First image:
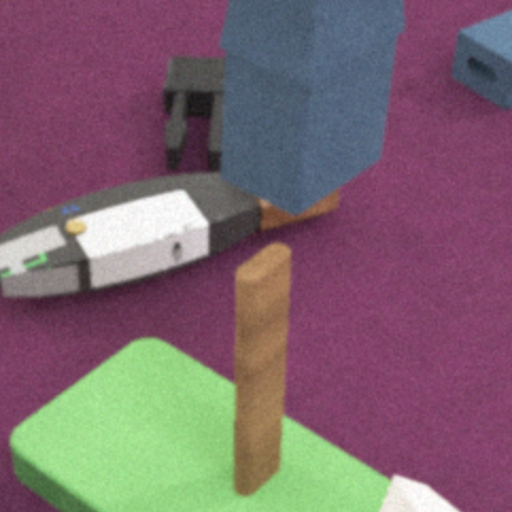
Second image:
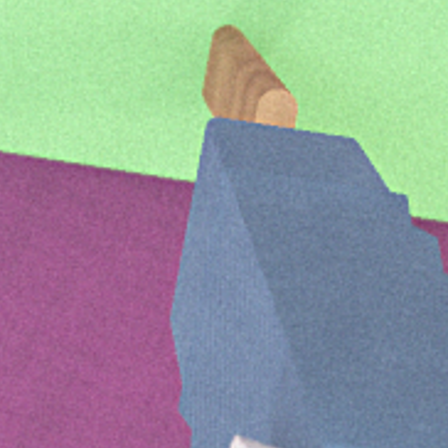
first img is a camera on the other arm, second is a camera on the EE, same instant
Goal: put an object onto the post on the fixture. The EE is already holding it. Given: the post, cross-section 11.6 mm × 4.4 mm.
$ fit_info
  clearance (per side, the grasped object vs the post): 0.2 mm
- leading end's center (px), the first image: (301, 168)
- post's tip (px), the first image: (264, 262)
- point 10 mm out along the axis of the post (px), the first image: (265, 213)
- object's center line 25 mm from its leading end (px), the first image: (314, 25)
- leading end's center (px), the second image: (263, 233)
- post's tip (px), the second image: (271, 141)
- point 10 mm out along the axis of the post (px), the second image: (283, 159)
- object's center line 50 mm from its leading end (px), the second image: (333, 416)
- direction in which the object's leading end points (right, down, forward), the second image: [0.08, -0.23, 0.97]
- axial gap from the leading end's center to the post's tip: 15.8 mm
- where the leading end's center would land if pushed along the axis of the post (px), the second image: (246, 199)
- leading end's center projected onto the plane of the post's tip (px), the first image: (297, 246)
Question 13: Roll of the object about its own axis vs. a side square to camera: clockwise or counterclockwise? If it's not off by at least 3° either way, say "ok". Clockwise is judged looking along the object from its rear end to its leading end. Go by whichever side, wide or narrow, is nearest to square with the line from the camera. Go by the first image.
clockwise
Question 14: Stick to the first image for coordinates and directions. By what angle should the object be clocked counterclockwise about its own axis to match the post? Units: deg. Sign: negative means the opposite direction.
0
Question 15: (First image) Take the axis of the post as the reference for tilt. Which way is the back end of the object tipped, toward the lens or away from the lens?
Away from the lens
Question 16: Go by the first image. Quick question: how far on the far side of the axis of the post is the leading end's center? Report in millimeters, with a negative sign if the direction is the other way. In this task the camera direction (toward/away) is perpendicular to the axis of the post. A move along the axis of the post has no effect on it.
+4.6
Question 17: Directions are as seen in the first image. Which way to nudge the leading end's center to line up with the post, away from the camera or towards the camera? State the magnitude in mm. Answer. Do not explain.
towards, 4.6 mm
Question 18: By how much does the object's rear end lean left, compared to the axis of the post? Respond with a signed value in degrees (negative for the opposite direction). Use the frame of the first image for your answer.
-2
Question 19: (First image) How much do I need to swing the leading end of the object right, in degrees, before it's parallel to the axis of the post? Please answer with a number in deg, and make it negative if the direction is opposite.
+2
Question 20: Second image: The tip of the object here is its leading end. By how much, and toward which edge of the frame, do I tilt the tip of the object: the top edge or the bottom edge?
3° toward the bottom edge
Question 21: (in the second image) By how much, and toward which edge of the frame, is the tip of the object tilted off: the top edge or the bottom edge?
3° toward the top edge
